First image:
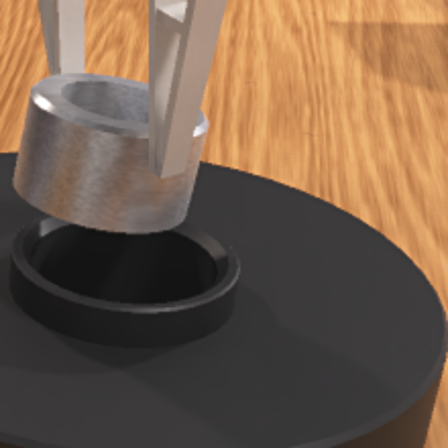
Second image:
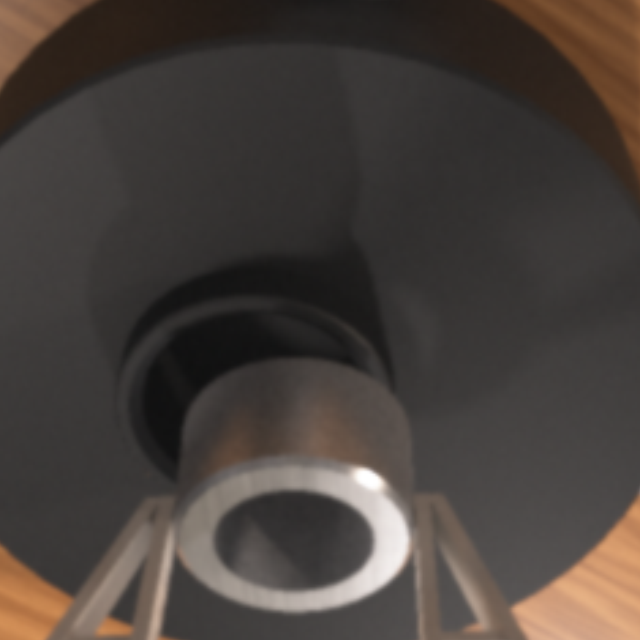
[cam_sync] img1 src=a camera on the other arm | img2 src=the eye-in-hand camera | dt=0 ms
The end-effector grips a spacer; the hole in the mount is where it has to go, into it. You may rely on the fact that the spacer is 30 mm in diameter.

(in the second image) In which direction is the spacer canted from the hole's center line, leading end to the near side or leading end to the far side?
Near side

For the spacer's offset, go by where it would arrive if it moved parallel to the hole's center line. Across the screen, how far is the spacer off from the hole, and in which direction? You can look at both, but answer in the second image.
5.9 mm to the right

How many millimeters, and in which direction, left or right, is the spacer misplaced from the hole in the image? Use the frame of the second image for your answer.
5.9 mm, right

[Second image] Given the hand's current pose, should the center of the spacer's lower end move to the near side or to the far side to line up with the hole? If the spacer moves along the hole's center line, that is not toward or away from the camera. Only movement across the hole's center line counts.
Far side

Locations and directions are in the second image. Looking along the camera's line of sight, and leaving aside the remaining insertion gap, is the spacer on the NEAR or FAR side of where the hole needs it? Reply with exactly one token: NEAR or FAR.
NEAR
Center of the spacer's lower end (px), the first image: (99, 195)
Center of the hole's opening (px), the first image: (124, 252)
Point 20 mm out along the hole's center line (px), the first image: (136, 145)
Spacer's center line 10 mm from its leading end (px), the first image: (111, 141)
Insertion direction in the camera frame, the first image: [-0.01, 0.88, 0.48]
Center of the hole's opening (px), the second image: (255, 413)
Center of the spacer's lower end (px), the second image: (297, 439)
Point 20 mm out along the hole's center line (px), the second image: (246, 513)
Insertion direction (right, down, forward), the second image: [-0.02, -0.56, 0.83]
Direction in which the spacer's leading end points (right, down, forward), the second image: [-0.02, -0.66, 0.75]
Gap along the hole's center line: 8.5 mm
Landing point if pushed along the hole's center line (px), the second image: (299, 399)
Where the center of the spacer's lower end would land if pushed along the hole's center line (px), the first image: (95, 239)
